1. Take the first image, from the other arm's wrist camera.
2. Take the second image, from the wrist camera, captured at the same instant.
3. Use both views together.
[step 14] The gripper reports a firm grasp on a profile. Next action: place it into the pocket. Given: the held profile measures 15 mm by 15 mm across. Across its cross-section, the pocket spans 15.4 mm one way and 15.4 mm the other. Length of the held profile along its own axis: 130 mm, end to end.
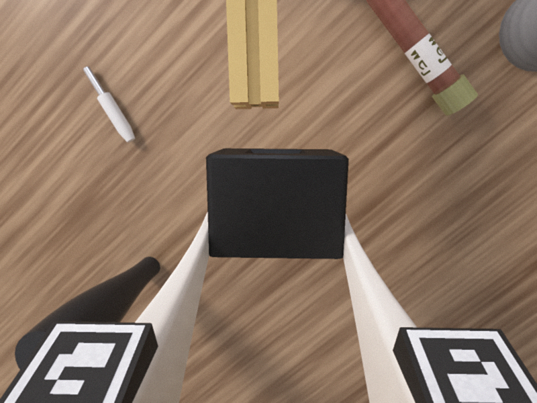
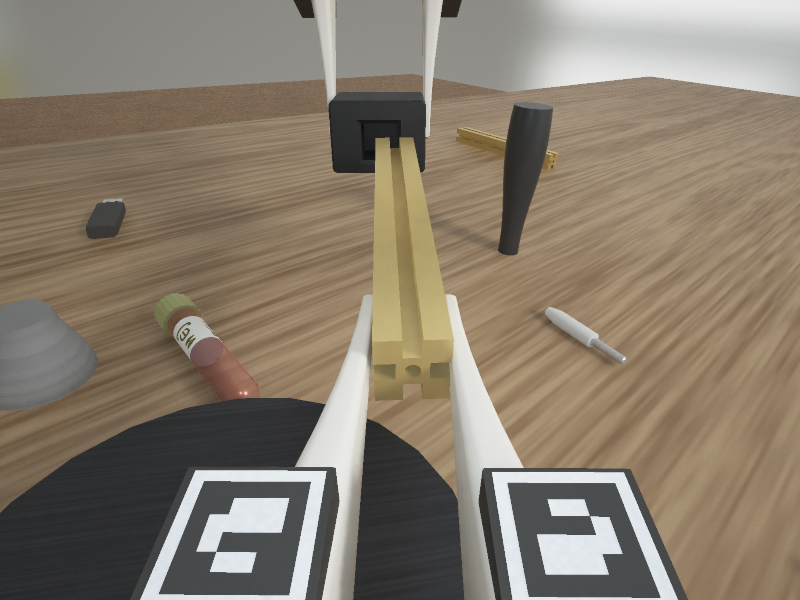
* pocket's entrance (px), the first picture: [276, 151]
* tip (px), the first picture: [255, 105]
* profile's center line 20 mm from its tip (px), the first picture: [254, 41]
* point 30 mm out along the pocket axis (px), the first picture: [277, 54]
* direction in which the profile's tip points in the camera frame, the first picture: [0.02, 0.99, 0.12]
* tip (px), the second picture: [394, 156]
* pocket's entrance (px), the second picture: [379, 142]
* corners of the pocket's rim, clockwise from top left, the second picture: [360, 124], [396, 124], [397, 160], [362, 160]
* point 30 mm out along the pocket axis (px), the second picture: [376, 159]
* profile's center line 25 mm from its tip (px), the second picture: [396, 177]
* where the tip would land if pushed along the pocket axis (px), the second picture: [394, 148]
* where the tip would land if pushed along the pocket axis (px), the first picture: [255, 150]
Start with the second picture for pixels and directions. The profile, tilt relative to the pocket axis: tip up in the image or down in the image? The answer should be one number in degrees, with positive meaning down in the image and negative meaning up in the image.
-5
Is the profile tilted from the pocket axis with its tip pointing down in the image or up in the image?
up
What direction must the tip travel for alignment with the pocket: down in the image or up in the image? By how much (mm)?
2 mm up
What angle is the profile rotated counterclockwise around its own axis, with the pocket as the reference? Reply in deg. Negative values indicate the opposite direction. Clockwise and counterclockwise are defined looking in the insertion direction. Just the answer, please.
0
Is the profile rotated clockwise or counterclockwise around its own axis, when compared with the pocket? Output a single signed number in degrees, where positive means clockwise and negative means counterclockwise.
0
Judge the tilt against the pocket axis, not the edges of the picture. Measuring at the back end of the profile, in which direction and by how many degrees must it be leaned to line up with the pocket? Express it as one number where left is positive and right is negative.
+2°
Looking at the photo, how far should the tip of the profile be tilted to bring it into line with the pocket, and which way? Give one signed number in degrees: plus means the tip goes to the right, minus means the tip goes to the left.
2°
